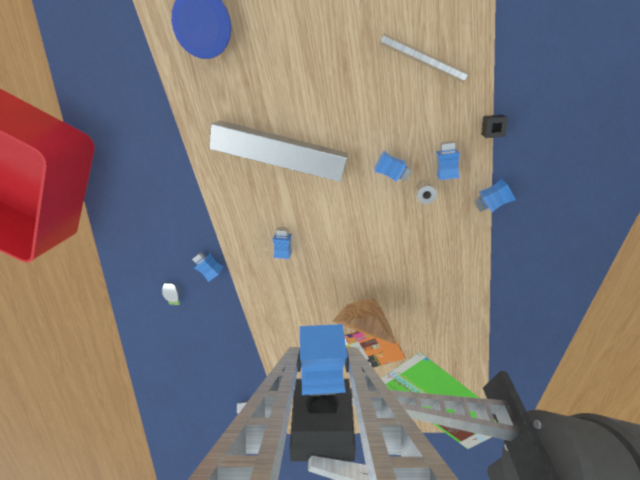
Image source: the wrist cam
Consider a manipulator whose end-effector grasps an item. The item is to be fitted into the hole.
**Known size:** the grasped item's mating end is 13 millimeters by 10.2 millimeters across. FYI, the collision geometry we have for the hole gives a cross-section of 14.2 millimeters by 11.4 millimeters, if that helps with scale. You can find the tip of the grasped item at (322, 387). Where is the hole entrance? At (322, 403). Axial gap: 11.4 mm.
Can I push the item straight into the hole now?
Not yet. Twist the item 4 degrees clockwise, as seen from its back end. Then slide it straight in.
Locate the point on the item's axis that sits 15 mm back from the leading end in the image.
(322, 365)
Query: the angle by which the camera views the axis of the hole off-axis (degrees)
31
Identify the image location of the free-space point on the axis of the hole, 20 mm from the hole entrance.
(322, 376)
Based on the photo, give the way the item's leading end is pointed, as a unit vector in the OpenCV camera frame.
[0.01, 0.82, 0.57]
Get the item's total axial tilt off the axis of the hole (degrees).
0
